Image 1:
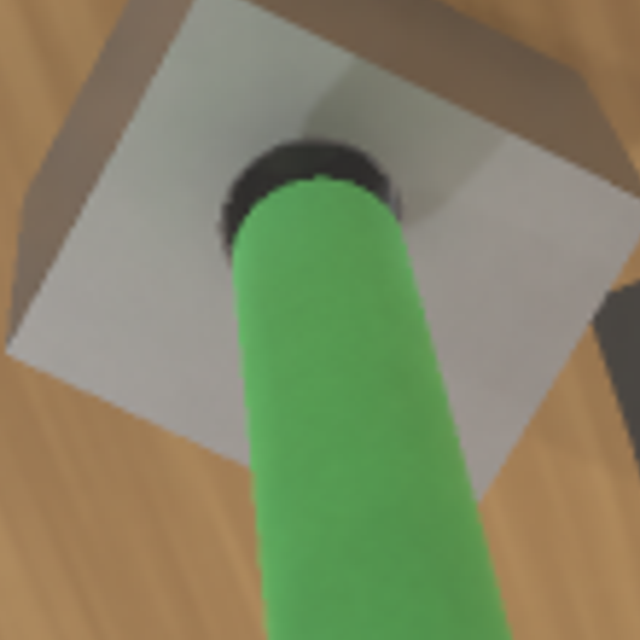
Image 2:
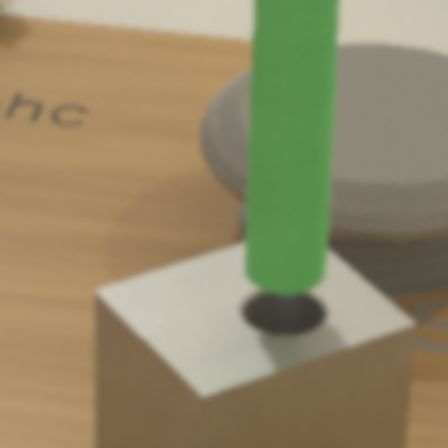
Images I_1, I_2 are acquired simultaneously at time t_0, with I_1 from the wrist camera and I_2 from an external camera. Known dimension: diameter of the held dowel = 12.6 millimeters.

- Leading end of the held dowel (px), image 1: [319, 261]
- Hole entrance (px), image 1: [312, 226]
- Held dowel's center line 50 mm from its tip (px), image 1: [379, 589]
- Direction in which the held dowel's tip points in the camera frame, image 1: [0.06, -0.28, 0.96]
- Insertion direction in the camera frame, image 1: [0.06, -0.28, 0.96]
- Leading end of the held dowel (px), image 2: [285, 271]
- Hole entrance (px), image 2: [283, 310]
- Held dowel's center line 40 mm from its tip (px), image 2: [295, 43]
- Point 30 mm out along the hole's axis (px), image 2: [290, 145]
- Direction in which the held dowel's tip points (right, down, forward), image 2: [0.00, 0.84, 0.54]
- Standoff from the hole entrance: 7 mm
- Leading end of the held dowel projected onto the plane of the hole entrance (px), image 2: [283, 311]
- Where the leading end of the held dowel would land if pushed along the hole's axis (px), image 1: [312, 226]
